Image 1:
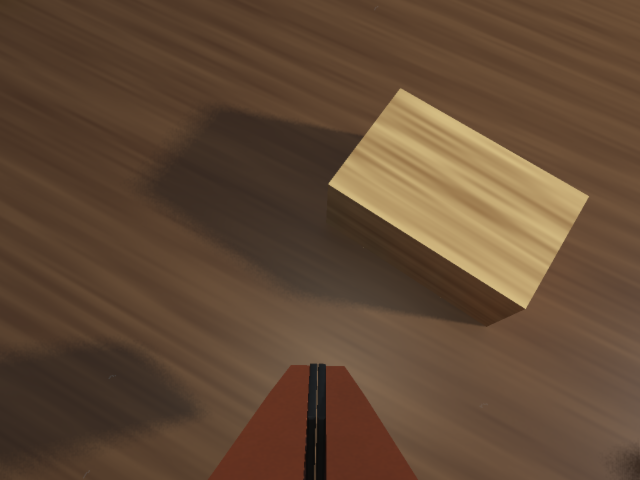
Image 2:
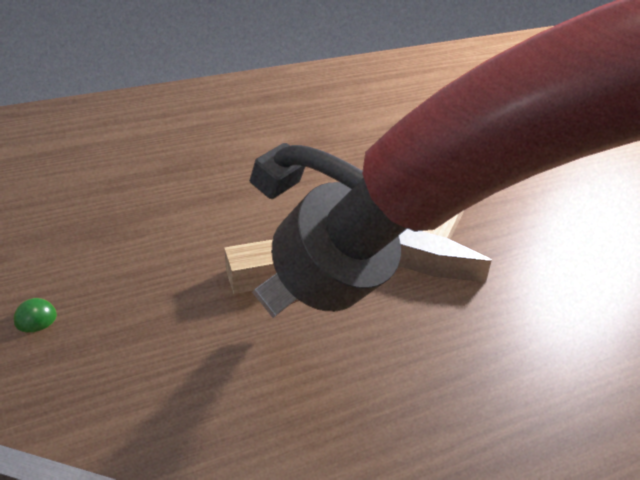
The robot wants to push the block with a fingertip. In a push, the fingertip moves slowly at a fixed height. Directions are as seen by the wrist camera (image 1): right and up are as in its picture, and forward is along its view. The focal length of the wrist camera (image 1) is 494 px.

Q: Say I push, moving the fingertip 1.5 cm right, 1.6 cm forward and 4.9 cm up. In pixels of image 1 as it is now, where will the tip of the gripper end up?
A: [376, 189]

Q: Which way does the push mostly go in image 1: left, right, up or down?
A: up

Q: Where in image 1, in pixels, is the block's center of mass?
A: [444, 210]

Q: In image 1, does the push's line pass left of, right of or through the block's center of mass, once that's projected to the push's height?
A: Left of it

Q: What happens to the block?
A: It slides, and turns clockwise by about 25° (seen from above).

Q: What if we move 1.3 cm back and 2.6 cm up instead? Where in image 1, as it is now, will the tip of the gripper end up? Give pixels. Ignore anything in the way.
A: [316, 288]

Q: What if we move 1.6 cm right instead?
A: [389, 398]

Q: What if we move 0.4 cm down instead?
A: [316, 416]
